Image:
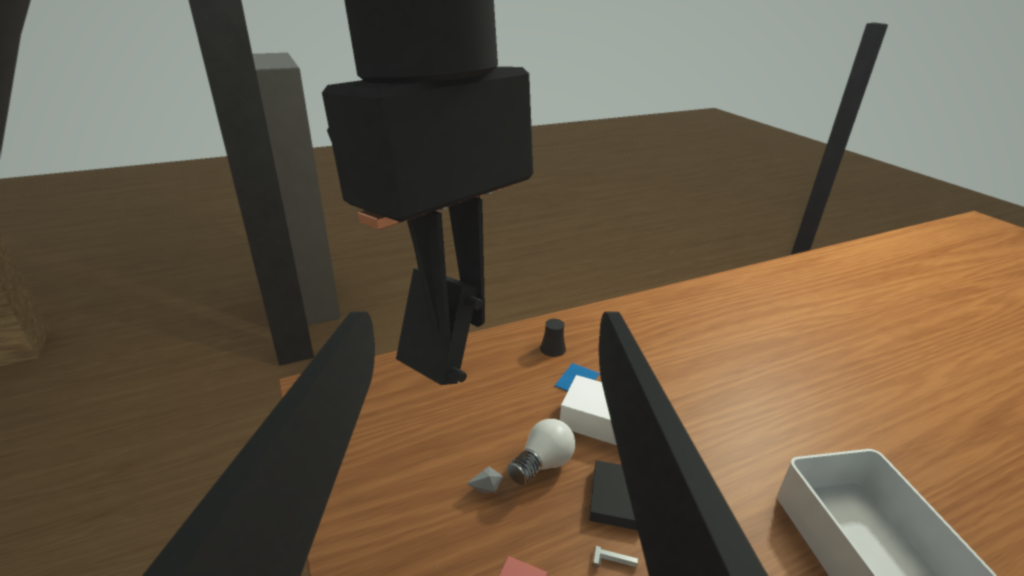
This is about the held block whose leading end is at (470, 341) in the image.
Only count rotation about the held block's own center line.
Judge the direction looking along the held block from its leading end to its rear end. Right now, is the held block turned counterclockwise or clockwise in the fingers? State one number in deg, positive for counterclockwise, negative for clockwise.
-25
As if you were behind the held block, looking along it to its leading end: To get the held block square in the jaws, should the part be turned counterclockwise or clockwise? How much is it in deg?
Clockwise, 25°
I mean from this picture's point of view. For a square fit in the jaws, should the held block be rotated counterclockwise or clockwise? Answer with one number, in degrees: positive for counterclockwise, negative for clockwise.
25
